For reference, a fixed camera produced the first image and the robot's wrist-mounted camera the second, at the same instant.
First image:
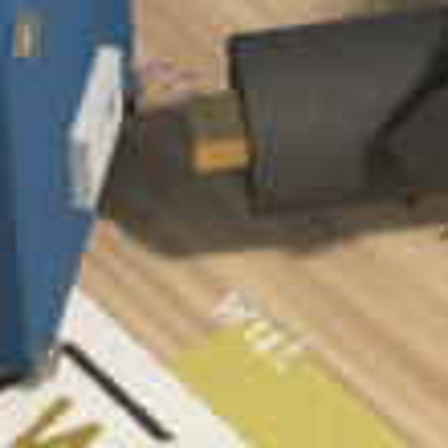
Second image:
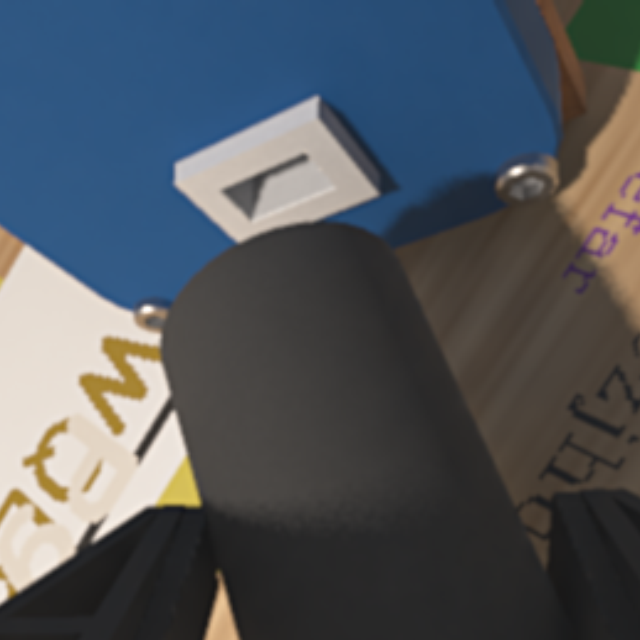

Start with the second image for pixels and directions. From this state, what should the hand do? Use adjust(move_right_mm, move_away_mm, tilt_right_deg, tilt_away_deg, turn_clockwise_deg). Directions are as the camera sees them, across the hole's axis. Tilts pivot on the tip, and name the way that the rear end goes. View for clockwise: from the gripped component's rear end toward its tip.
adjust(1.0, 1.5, -16, 13, 0)
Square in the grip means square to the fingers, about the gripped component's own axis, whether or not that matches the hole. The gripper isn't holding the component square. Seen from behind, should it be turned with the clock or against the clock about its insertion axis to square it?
It should be turned with the clock.
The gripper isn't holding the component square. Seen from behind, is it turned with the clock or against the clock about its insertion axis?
It's turned against the clock.
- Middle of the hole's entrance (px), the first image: (105, 129)
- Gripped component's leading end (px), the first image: (190, 133)
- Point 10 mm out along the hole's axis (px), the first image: (174, 140)
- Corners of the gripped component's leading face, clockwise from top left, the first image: (185, 97), (195, 145), (196, 169), (186, 121)
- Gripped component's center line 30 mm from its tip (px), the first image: (400, 105)
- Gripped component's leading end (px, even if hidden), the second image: (264, 277)
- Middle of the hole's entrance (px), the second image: (277, 189)
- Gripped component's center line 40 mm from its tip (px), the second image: (381, 595)
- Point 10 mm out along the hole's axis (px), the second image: (274, 267)
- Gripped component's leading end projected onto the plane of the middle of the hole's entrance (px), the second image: (268, 180)
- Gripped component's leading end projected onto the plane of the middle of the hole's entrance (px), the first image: (105, 120)
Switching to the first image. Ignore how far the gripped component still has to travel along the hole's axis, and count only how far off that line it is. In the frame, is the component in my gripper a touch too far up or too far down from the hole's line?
up
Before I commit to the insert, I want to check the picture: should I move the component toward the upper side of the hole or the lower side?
Move it toward the lower side in the picture.
